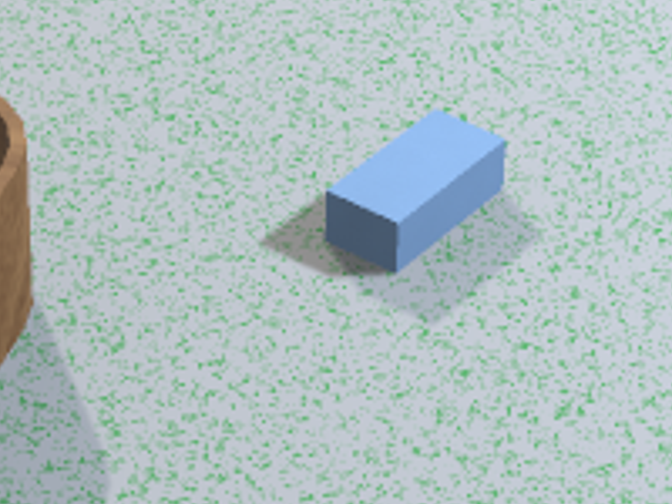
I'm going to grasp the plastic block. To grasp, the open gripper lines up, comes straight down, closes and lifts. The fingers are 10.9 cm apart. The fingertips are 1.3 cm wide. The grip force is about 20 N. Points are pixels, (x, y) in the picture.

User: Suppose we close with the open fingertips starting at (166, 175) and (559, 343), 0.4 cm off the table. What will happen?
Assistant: It's held firmly, and lifts cleanly.
